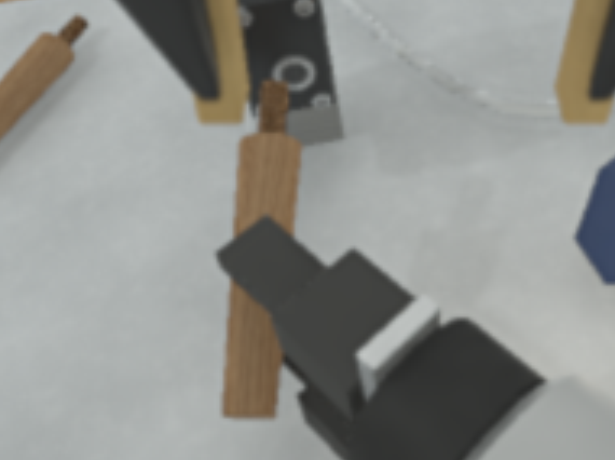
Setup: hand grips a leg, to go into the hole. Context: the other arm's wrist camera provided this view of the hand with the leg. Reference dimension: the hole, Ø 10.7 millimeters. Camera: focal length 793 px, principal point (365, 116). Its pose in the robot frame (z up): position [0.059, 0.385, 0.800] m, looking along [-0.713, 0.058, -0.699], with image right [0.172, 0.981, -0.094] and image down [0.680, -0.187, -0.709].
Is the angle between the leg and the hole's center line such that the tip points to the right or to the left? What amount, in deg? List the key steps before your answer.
Tip at (275, 86)
50 mm back along its center line: (264, 221)
If it were straight, that would be at (286, 193)
The difference has a component of 26.9 px to the left
At about 3.2 px/mm, that's 26.9 / 3.2 = 8.4 mm
Its rear end leans asin(8.4 / 50) = 10° that way, so its tip points to the right
Final answer: Right, 10°
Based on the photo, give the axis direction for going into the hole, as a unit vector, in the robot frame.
[-1.00, 0.02, 0.00]
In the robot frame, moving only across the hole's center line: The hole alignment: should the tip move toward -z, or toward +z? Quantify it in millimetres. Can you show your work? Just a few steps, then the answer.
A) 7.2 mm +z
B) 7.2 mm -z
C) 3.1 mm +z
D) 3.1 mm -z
Move to the right ≈ 7.3 mm, along [0.02, 1.00, -0.07]
Move further from the camera ≈ 2.6 mm, along [0.00, -0.07, -1.00]
z: 7.3 × -0.07 + 2.6 × -1.0 = -3.1 mm
Final answer: D
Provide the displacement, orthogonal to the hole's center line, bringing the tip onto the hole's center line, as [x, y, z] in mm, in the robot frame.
[0.1, 7.1, -3.1]
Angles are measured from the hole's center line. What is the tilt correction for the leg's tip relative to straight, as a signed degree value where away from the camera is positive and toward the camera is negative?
+19°
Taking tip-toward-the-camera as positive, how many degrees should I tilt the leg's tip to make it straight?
-19 degrees
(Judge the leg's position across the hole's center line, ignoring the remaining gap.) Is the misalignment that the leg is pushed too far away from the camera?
No
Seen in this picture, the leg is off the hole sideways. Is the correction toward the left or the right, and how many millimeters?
Toward the right, 7.3 mm
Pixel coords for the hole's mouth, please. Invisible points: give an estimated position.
(294, 74)
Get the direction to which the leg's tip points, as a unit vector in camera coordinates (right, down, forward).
[0.02, -0.89, 0.46]
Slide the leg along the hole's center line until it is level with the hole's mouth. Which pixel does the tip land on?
(273, 71)
